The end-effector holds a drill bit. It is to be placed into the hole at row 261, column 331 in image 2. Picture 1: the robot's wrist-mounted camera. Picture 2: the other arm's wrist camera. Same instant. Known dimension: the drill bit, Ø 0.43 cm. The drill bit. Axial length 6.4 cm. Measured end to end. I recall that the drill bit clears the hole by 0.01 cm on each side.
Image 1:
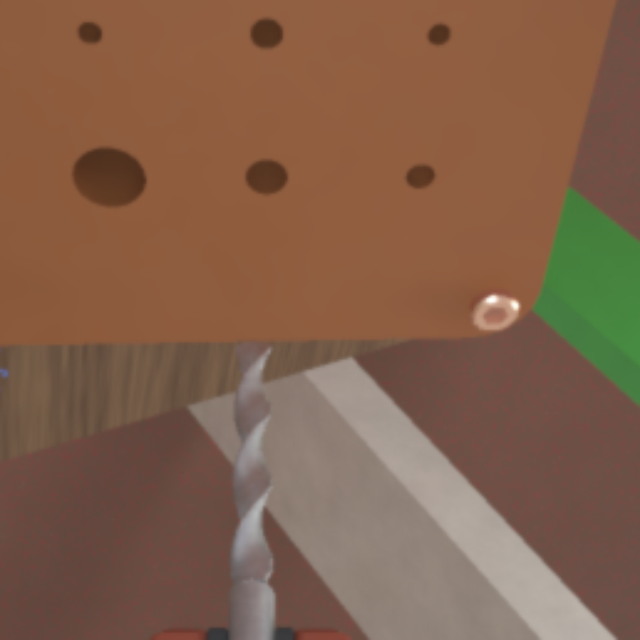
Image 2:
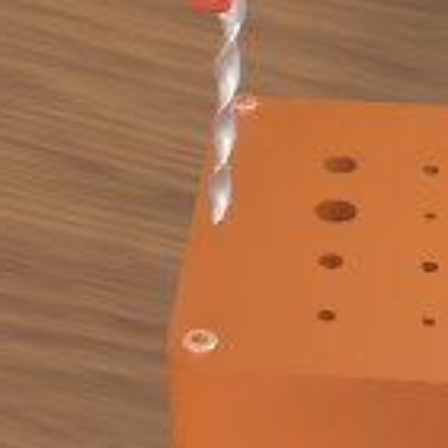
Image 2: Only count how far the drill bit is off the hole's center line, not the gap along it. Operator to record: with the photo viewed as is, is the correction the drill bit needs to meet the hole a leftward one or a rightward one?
Rightward
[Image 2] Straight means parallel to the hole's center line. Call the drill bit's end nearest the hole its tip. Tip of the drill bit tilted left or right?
Left
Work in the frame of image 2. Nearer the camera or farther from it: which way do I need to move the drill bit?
Nearer the camera.
